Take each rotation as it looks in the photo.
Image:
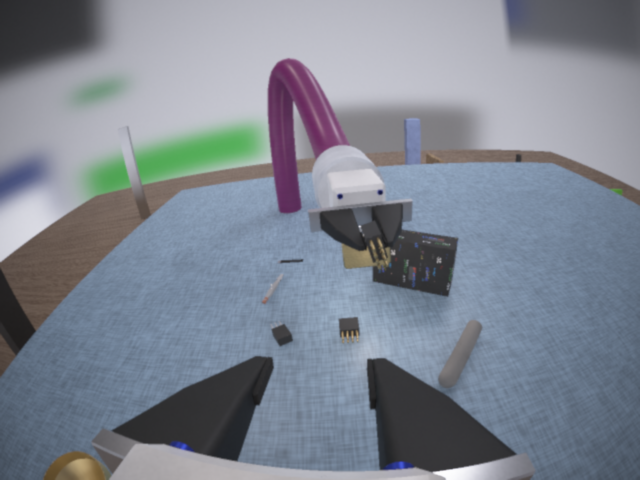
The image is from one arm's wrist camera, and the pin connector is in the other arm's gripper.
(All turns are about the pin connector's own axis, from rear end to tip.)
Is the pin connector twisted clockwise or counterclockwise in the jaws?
counterclockwise
